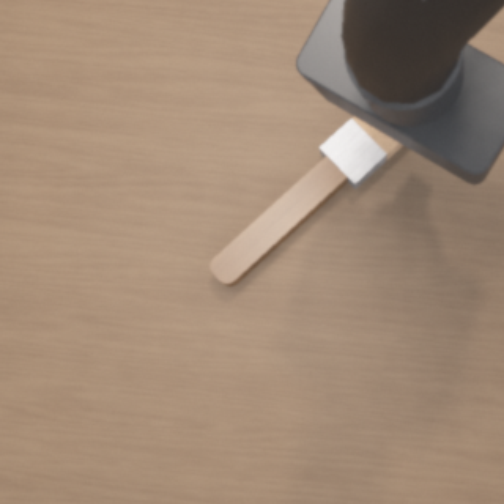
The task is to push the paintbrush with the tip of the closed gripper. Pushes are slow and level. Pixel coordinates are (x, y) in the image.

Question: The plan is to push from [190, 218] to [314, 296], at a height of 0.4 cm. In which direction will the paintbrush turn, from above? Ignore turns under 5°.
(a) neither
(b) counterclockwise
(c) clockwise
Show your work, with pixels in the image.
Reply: In the image, it goes mostly right.
The center of mass is at [333, 172].
The push's line passes below the center of mass.
Pushing right, below the center of mass, turns it counterclockwise.
Answer: b
